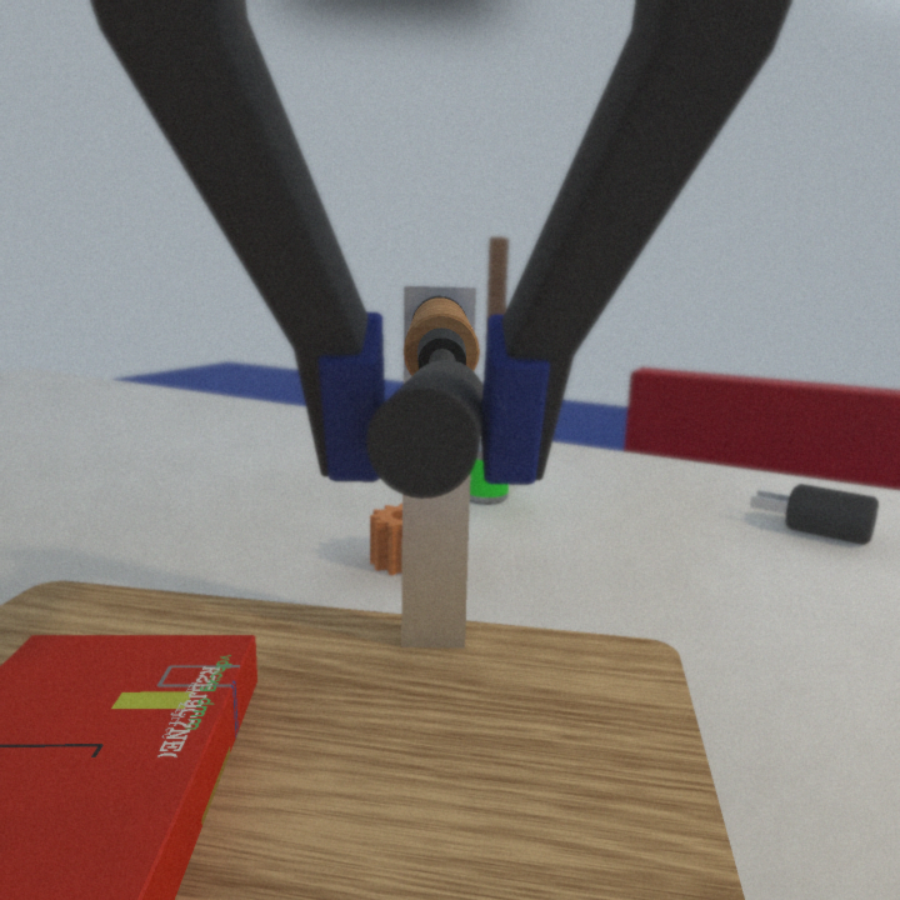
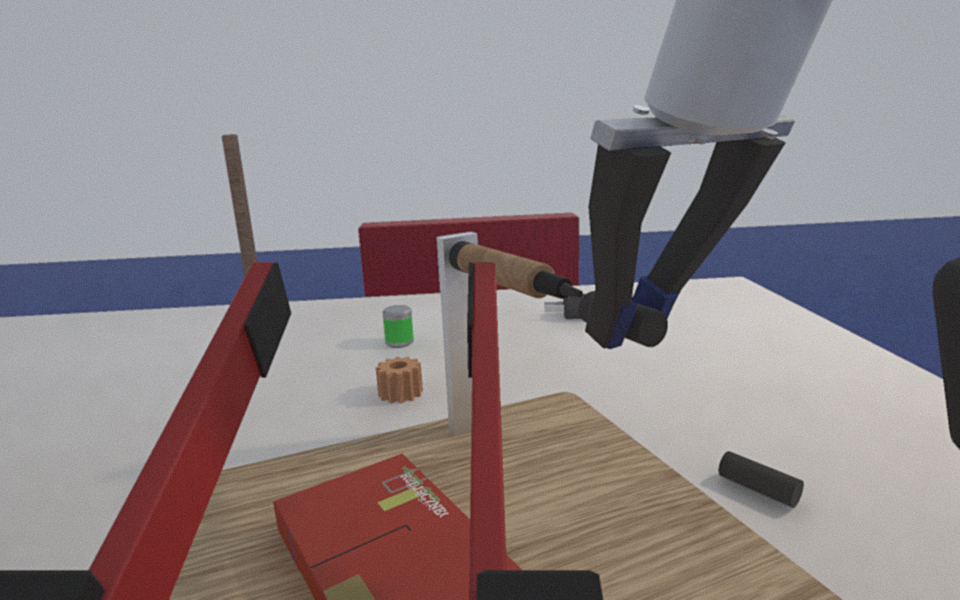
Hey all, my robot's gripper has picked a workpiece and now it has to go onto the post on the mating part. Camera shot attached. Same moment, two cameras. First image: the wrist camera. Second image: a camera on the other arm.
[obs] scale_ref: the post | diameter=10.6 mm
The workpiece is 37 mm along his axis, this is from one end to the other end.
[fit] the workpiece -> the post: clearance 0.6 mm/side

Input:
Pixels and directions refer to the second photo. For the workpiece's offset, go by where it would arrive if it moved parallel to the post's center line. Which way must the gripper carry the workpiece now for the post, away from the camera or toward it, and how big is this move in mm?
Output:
Toward the camera, 2 mm.
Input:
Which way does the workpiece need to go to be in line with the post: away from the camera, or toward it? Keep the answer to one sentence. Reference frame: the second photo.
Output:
It needs to go toward the camera.
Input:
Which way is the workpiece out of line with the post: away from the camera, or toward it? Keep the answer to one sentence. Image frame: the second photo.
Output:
It is out of line away from the camera.
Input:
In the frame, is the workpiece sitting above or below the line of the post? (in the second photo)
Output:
Below
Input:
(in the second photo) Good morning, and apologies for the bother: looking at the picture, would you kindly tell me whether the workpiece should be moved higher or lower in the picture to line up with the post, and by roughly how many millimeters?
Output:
Higher, by 4 mm
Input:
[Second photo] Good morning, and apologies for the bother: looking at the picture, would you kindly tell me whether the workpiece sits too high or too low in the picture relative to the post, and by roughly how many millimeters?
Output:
Too low, by 4 mm
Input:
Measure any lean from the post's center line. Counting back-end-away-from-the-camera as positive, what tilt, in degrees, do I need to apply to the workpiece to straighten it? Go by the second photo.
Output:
6 degrees
